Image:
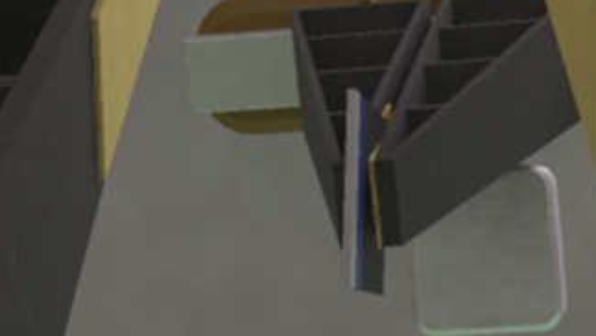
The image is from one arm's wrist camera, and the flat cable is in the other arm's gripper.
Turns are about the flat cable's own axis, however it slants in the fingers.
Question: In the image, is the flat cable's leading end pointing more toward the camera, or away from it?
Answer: toward

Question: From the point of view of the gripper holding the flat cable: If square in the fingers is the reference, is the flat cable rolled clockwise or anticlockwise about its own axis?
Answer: anticlockwise

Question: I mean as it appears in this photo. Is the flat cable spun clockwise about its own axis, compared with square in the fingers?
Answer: yes
